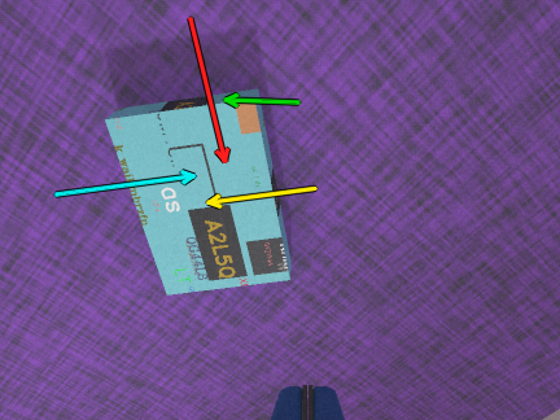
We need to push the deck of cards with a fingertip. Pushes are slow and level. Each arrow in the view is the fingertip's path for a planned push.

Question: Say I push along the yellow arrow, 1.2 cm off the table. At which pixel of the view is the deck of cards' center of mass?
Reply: (209, 199)

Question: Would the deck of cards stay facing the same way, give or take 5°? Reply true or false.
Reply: true
